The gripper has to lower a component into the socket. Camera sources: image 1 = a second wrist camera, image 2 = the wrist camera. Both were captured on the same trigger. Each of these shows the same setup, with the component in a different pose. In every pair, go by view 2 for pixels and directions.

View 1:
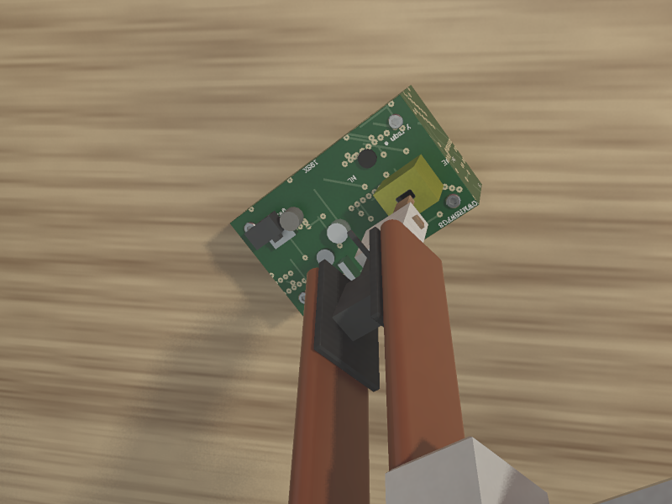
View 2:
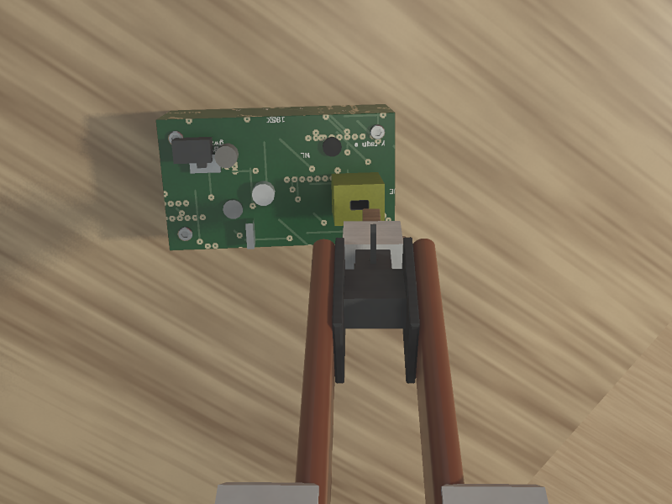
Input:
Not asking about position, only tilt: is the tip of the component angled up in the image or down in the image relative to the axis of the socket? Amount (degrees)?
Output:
6° up

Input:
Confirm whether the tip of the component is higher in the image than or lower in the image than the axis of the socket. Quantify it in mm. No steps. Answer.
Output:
1 mm higher

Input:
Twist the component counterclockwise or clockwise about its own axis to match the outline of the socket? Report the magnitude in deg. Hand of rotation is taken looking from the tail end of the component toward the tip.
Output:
0°

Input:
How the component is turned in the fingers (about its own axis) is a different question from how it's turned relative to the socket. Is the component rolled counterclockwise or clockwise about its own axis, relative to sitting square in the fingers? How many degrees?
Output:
0°

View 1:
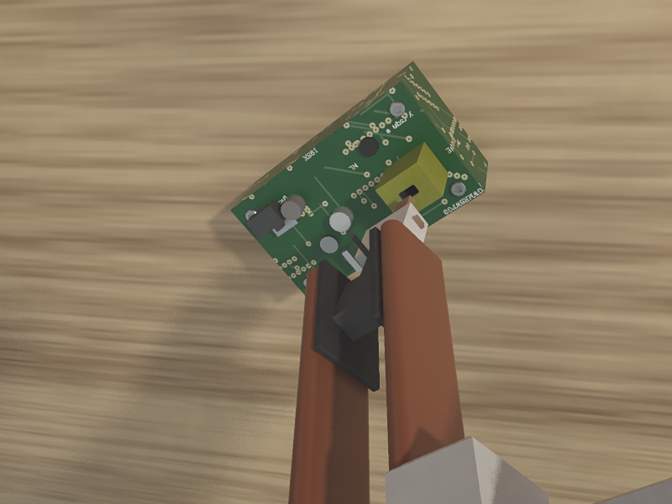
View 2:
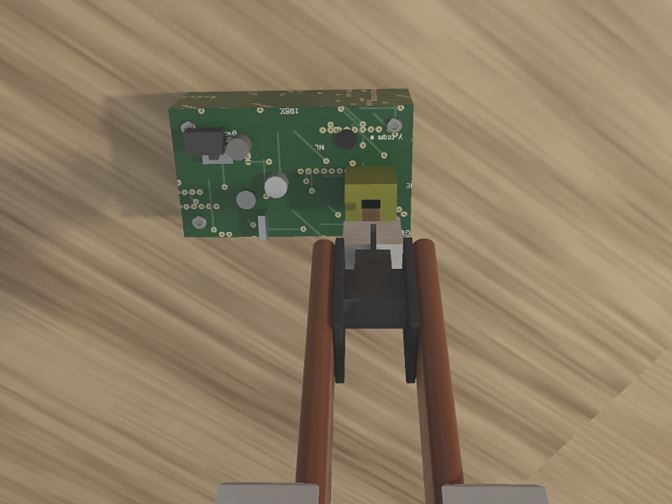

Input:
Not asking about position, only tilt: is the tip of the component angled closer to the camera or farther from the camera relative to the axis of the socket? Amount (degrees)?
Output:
0°

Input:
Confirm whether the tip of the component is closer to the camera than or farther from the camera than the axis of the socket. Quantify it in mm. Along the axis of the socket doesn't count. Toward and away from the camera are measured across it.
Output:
0 mm

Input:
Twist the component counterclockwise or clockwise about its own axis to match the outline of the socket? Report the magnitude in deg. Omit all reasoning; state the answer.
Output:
0°

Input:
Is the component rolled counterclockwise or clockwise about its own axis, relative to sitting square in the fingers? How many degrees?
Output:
0°

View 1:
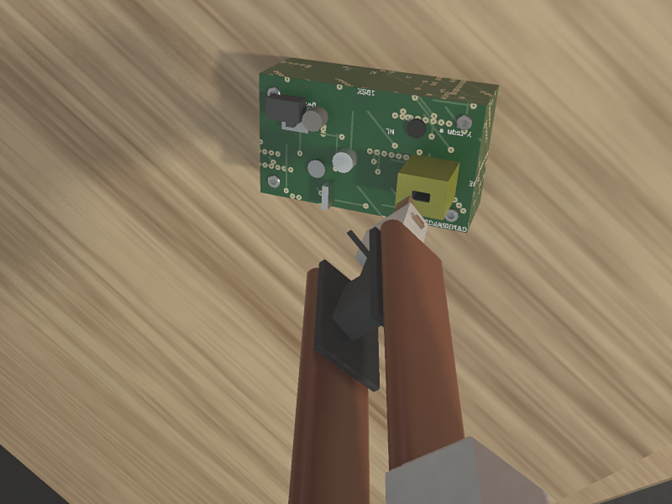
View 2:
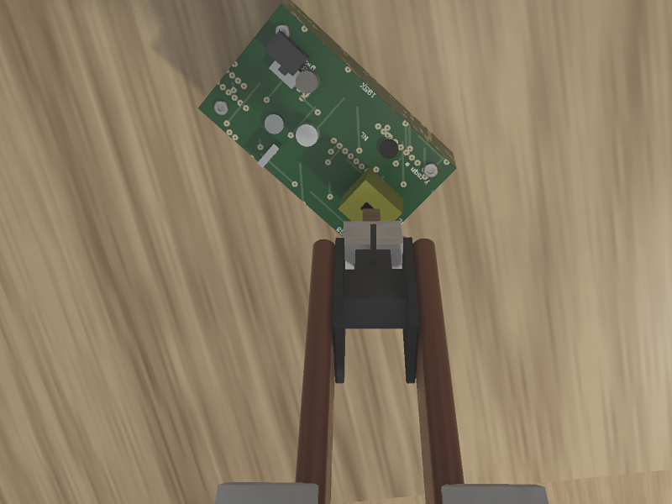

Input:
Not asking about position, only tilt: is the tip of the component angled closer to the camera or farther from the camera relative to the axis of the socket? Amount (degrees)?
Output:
4° closer

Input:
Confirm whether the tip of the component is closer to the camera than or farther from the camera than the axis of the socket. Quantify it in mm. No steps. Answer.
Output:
4 mm closer

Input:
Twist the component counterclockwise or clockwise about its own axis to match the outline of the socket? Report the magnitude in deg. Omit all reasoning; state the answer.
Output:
43° clockwise

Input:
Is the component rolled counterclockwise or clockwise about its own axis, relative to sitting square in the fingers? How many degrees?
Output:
0°

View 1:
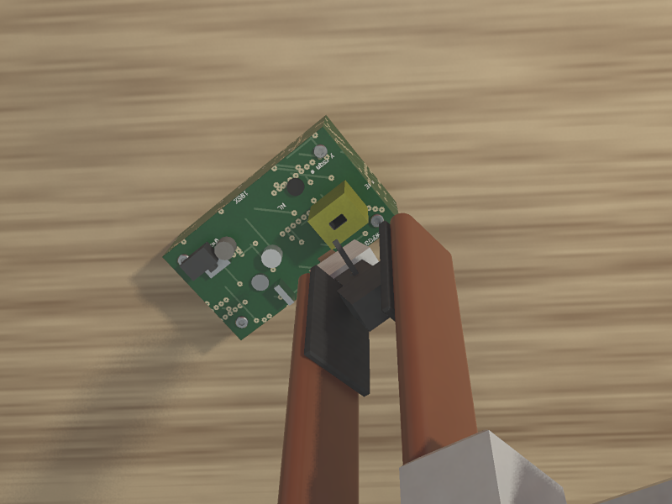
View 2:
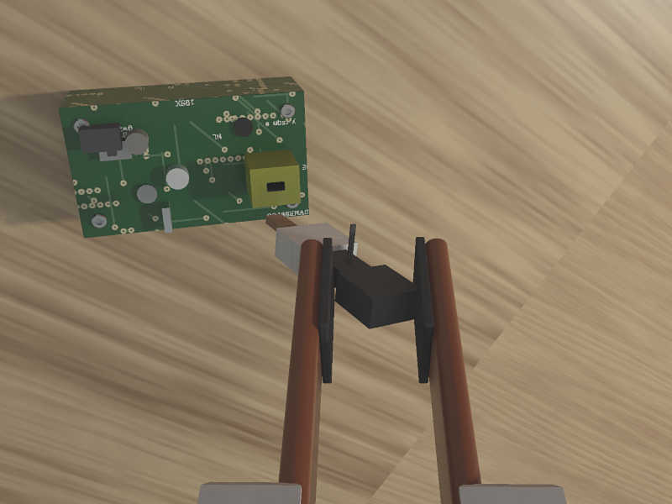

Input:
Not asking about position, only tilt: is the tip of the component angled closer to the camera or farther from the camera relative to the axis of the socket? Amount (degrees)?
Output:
6° closer

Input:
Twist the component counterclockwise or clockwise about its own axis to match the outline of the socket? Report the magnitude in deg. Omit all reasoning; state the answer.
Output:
7° counterclockwise

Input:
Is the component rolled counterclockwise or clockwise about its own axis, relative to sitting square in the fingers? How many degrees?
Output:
8° clockwise

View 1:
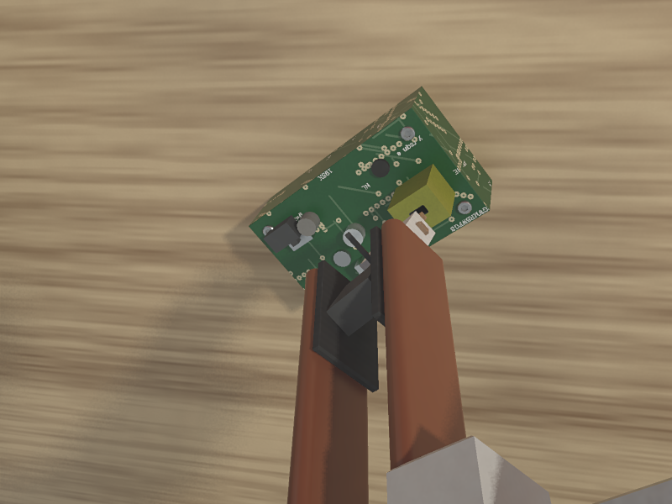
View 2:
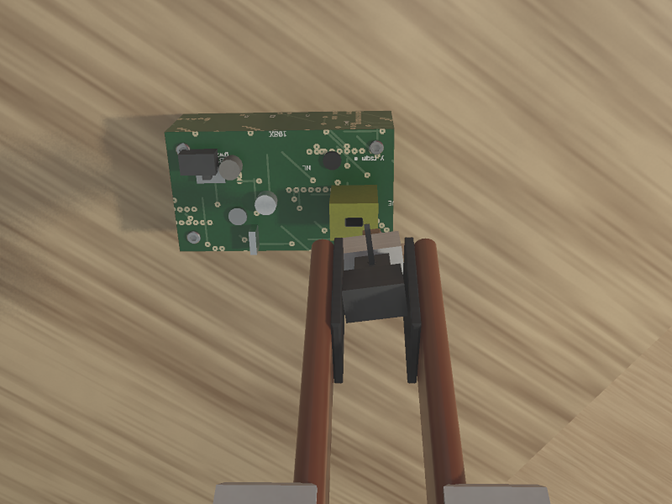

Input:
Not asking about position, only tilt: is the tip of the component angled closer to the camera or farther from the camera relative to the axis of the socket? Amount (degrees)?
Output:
8° farther

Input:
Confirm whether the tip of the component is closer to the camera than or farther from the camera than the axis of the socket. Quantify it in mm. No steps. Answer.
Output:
3 mm closer

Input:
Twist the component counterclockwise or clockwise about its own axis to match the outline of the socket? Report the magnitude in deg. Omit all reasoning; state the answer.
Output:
7° clockwise

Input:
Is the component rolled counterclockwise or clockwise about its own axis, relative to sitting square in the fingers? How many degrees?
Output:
7° counterclockwise
